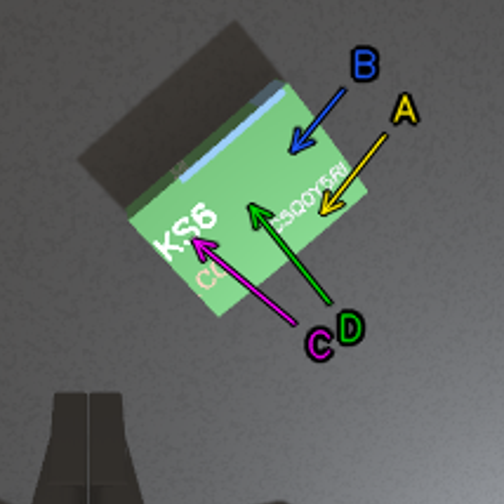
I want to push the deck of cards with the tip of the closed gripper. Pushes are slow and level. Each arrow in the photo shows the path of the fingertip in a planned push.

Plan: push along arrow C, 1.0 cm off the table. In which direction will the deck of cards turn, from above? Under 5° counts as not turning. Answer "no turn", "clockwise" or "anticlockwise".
clockwise
